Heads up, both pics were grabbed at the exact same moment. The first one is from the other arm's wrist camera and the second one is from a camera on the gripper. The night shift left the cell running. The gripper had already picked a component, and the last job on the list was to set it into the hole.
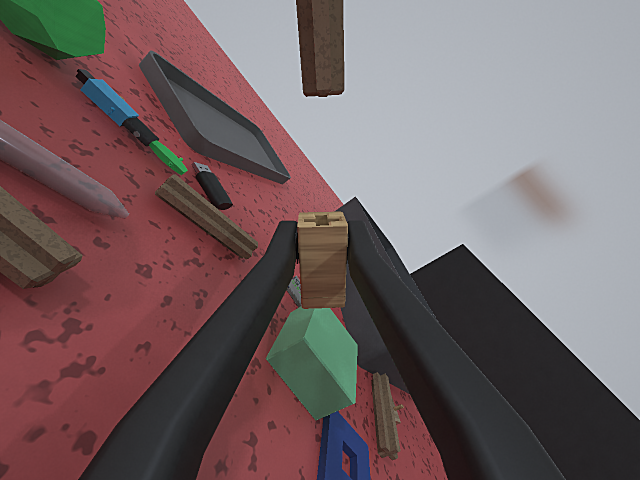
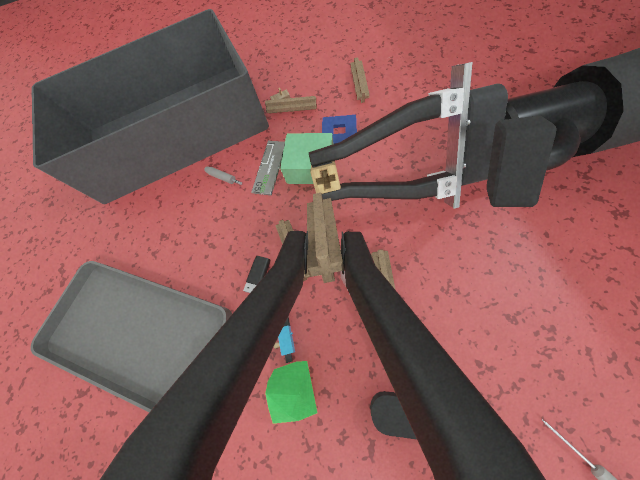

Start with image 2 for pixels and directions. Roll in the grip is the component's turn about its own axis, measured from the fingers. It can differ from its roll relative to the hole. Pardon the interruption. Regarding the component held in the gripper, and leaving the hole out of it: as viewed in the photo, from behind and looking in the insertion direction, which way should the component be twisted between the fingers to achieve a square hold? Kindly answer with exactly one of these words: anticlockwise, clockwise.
clockwise

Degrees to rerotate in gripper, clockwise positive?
+12°

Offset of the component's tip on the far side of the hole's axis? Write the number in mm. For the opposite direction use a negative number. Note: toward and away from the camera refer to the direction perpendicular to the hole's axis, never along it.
-0.3

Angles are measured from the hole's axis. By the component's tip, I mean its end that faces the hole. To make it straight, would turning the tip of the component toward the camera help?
No

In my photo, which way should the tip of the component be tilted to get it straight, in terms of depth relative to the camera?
Away from the camera

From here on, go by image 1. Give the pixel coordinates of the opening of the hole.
(321, 218)

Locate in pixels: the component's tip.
(323, 95)

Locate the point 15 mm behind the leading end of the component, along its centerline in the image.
(321, 46)

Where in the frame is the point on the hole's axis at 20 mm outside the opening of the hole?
(321, 171)

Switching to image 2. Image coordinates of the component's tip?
(319, 203)

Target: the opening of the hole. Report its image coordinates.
(325, 180)

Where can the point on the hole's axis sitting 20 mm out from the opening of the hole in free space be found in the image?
(326, 188)

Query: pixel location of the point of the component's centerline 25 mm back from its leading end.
(321, 223)

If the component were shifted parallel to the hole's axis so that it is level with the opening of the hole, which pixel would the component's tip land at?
(319, 180)

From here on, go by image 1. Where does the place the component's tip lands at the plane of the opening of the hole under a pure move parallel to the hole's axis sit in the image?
(324, 215)

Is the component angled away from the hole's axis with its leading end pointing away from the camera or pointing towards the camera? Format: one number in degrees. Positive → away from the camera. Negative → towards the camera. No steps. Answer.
1
